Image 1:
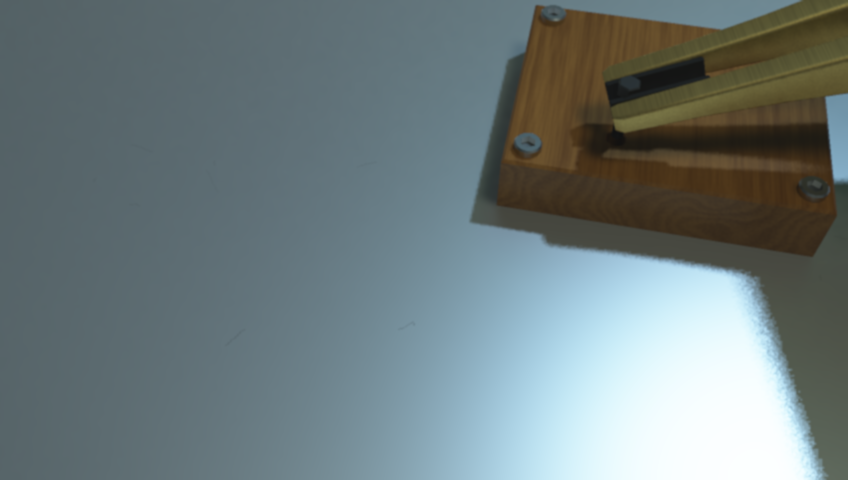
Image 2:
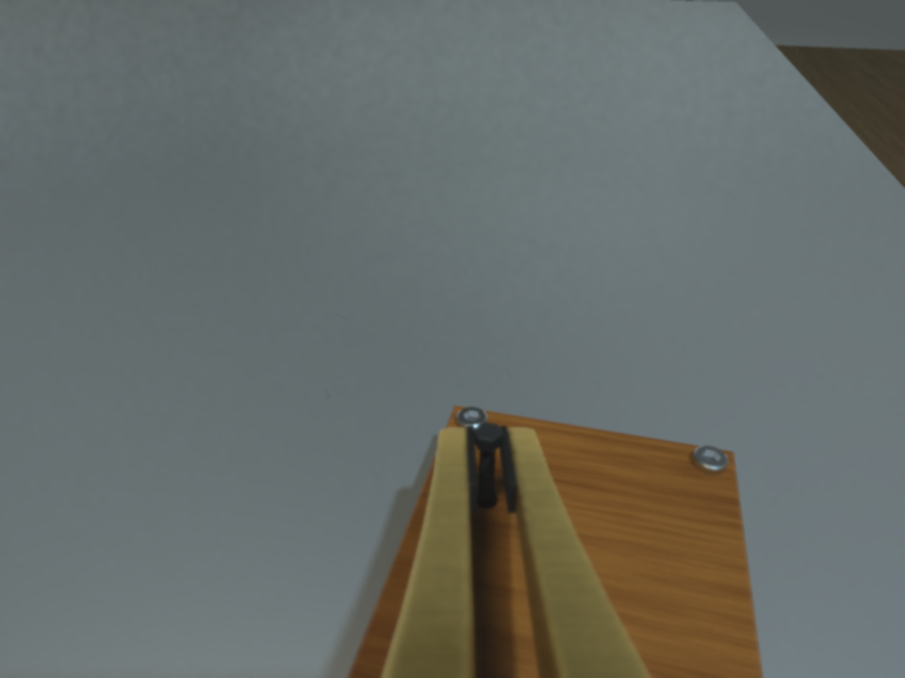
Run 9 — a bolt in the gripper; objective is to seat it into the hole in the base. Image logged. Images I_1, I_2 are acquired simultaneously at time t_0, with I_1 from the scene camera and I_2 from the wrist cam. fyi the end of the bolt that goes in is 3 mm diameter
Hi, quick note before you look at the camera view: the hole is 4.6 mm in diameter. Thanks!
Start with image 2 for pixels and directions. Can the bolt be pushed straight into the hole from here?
Yes. It's lined up and straight, so push it straight in.

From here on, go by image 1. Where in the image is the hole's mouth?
[616, 138]

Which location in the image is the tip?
[617, 135]

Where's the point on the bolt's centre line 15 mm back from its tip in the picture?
[628, 88]

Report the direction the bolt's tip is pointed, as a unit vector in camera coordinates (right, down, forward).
[0.00, 0.61, 0.79]

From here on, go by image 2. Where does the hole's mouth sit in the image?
[486, 498]

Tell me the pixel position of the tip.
[486, 494]

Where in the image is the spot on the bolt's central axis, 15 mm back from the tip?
[488, 437]

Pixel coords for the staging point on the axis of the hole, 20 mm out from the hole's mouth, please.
[488, 421]

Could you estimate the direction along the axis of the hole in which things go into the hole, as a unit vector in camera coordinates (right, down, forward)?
[0.00, 0.83, 0.56]

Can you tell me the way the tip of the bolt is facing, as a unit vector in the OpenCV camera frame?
[0.00, 0.83, 0.56]

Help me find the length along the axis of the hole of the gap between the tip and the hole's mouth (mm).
1.1 mm

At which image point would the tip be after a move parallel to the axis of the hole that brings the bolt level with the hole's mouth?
[486, 498]

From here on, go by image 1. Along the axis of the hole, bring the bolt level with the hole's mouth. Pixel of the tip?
[616, 138]

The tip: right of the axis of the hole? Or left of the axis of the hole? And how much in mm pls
0.0 mm
